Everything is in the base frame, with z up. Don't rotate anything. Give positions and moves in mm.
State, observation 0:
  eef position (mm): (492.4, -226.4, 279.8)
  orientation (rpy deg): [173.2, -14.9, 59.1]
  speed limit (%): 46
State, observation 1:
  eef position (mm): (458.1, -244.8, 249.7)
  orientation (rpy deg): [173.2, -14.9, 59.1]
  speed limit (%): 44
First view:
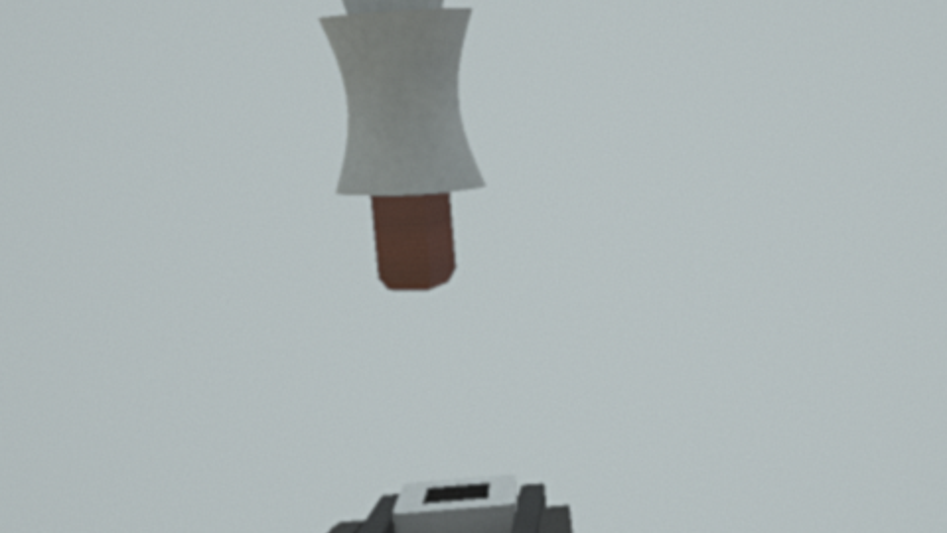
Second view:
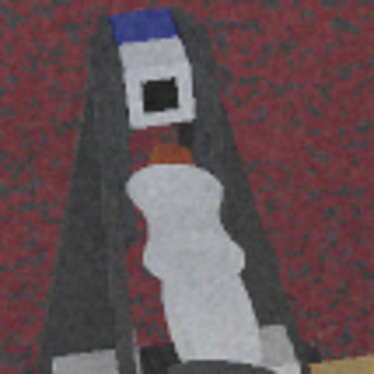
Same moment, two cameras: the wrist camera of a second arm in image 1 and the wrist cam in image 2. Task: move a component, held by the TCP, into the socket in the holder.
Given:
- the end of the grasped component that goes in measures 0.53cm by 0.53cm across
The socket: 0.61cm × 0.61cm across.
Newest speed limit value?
44%
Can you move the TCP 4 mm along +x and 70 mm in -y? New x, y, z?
(462.1, -314.8, 249.7)
